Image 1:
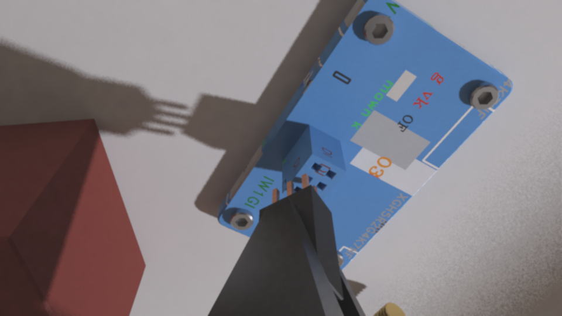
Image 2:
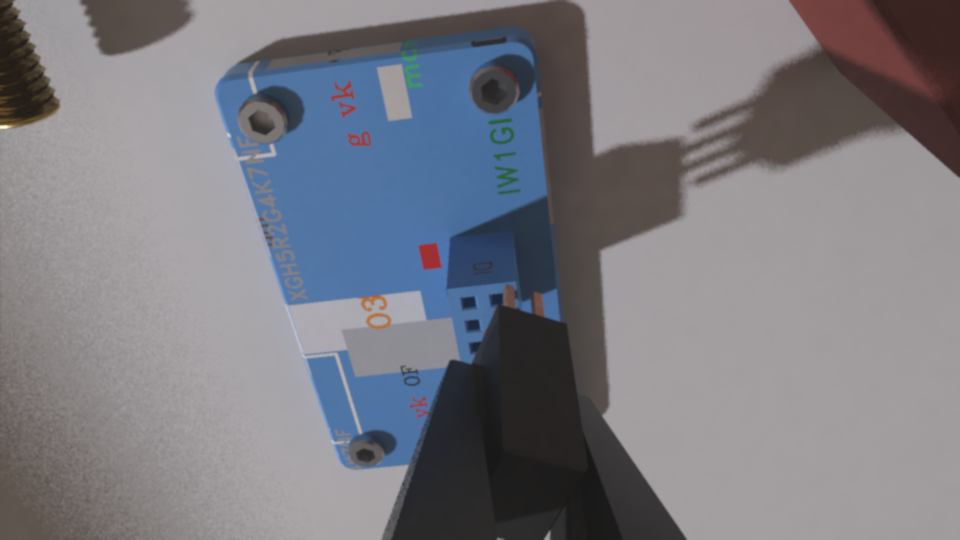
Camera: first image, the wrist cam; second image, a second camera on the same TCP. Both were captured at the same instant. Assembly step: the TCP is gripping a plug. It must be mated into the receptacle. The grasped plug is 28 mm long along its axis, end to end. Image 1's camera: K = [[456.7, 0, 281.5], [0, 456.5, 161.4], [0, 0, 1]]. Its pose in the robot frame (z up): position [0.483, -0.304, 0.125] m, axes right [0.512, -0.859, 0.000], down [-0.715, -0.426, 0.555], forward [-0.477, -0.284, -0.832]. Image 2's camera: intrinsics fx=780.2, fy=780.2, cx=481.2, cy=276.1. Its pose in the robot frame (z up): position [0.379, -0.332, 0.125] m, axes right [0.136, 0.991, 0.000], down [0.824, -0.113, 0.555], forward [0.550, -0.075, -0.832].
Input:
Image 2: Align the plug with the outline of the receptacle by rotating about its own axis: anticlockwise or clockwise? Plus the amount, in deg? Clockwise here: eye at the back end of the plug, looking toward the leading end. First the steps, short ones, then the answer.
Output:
Across its leading end, its midline runs from [494, 309] to [529, 320]
Matched to the receptacle, that would run from [493, 317] to [530, 312]
So it's rolled about 27° clockwise
Final answer: anticlockwise, 27°
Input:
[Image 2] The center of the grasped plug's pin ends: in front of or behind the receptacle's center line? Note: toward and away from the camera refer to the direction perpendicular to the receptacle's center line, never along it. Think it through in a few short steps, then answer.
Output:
Image 2: leading end at [511, 314], receptacle at [487, 324]
Image 1: leading end at [294, 189], receptacle at [313, 182]
Let g be the gap along the axis, d the offset away from image 2's camera, and s the offset to the right in image 2
s ≈ 3.0 mm
In image 2 it looks -1.1 mm out along the axis: 0.6 g + 0.8 d - 0.02 s = -1.1
In image 1 it looks 0.9 mm out along the axis: 0.6 g - 0.59 d - 0.55 s = 0.9
Solving: g = 1.7 mm, d = -2.6 mm
Final answer: in front
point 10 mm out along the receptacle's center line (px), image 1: [316, 213]
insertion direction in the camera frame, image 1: [0.00, -0.55, 0.83]
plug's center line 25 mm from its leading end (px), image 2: [520, 474]
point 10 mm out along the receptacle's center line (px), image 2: [488, 377]
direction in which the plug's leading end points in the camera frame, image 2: [0.00, -0.55, 0.83]
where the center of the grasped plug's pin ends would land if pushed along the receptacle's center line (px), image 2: [511, 306]
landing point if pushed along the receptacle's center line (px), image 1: [294, 184]
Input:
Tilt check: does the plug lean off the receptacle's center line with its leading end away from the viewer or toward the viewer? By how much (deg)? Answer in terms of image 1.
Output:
0°
